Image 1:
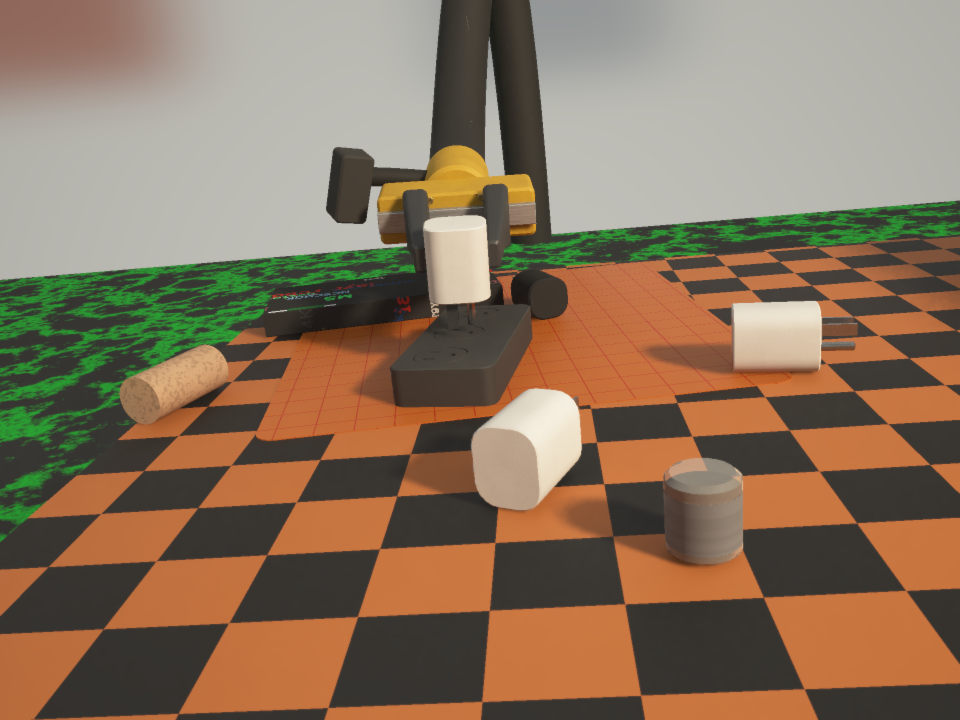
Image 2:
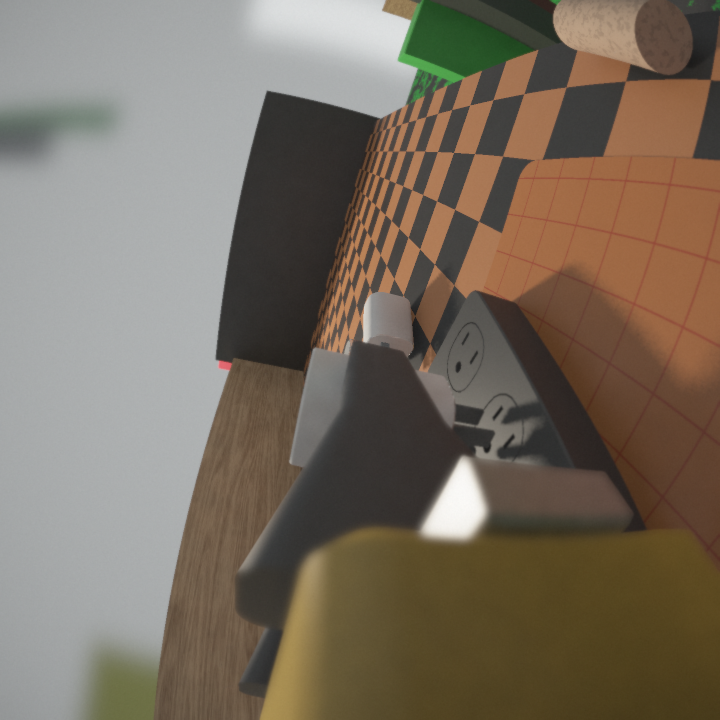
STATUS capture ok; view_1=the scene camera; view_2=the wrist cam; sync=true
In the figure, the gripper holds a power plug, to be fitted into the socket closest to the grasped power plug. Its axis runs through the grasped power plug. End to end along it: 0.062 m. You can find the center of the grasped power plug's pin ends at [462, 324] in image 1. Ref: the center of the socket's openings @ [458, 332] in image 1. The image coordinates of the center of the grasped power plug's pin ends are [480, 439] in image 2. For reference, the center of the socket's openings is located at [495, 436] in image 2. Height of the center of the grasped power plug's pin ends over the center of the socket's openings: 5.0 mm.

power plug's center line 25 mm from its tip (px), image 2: [413, 428]
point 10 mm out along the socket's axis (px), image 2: [472, 433]
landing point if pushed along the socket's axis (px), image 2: [491, 440]
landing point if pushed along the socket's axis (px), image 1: [463, 332]

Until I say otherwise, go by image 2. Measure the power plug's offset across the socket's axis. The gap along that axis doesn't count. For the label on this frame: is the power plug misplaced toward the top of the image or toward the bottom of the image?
Bottom

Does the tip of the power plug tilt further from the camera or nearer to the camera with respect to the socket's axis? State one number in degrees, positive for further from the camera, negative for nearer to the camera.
-6

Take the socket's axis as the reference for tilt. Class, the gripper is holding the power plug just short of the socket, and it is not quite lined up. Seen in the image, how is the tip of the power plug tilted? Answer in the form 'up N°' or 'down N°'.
down 3°

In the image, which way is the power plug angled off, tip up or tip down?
Tip down

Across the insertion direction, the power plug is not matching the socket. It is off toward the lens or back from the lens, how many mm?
Back from the lens, 1.9 mm.

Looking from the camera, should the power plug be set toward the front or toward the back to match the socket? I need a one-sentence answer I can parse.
It should be set toward the front.

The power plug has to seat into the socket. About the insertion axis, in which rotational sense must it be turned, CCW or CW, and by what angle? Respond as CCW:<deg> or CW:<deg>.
CW:13

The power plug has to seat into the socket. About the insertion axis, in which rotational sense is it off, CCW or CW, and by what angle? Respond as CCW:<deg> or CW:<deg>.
CCW:13
